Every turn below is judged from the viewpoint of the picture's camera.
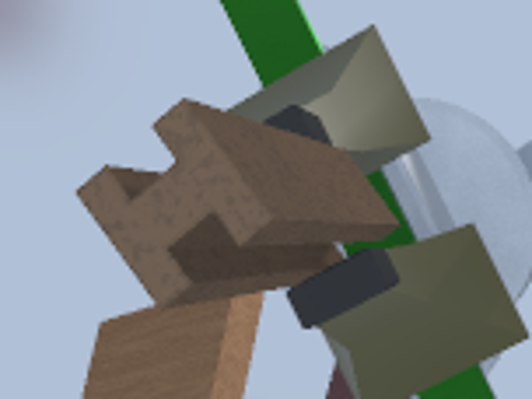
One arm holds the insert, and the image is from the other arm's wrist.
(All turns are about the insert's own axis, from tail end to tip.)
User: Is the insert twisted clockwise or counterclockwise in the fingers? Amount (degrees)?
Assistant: Counterclockwise, 10 degrees
